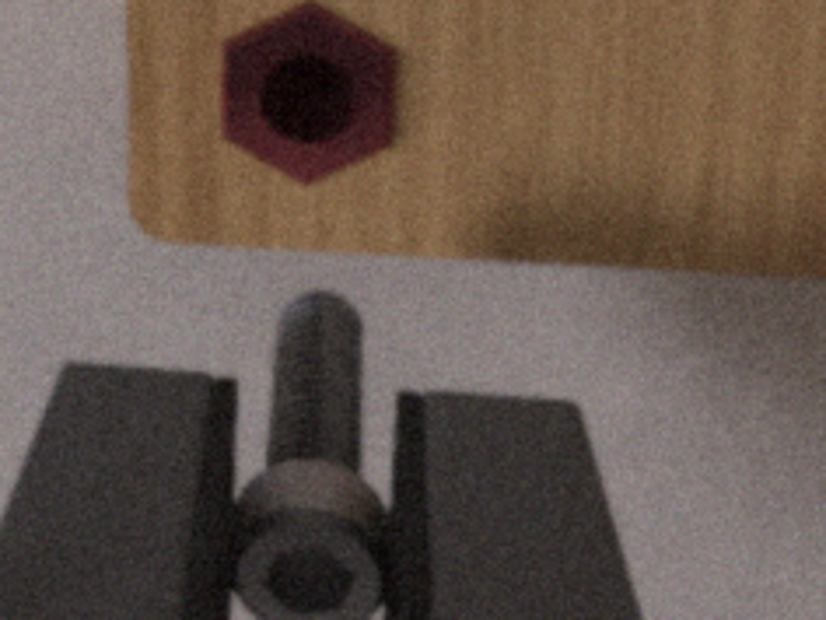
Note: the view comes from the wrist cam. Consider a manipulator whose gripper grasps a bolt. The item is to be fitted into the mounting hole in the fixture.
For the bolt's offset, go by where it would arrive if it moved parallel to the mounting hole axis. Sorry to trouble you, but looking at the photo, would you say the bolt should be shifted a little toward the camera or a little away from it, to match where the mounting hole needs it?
toward

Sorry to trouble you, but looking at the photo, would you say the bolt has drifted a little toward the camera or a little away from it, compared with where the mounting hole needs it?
away

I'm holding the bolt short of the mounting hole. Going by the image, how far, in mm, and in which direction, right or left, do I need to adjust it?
2 mm, left

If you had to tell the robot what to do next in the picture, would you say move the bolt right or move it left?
I'd say move it left.

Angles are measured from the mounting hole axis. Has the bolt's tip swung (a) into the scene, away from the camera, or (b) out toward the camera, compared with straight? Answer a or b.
b
